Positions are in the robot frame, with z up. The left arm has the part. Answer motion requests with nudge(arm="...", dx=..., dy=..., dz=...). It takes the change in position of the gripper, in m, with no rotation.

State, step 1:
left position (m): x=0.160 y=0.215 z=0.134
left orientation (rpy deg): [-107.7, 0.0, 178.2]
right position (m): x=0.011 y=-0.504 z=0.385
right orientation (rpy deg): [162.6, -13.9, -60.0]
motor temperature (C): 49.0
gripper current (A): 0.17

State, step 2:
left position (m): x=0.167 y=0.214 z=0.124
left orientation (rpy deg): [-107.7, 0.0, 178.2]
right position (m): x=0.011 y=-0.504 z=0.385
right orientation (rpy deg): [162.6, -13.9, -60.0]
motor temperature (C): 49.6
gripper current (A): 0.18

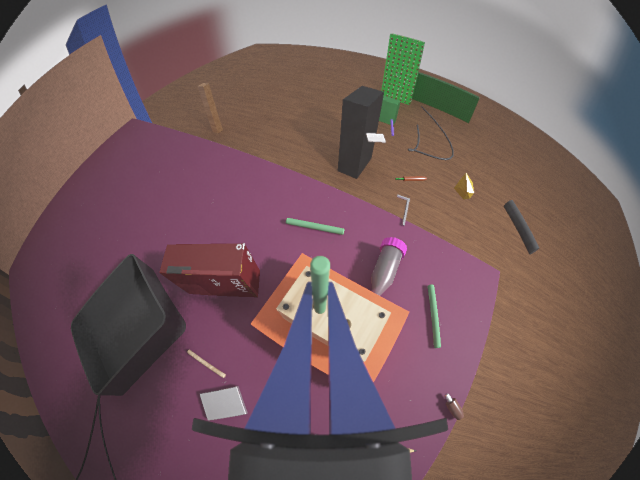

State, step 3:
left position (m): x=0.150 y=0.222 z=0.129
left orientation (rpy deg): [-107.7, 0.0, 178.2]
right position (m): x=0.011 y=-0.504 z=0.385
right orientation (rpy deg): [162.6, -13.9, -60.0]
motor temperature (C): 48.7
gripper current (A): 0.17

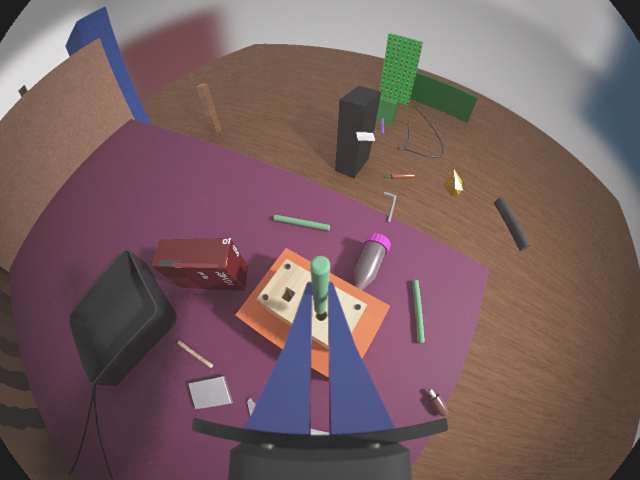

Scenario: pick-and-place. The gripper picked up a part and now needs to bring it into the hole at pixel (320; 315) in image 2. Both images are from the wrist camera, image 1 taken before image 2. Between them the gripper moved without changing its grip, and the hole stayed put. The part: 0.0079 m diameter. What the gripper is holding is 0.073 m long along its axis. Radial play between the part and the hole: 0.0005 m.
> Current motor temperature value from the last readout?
48.7 C
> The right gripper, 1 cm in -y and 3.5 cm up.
nudge(arm="right", dx=0.000, dy=-0.010, dz=0.035)
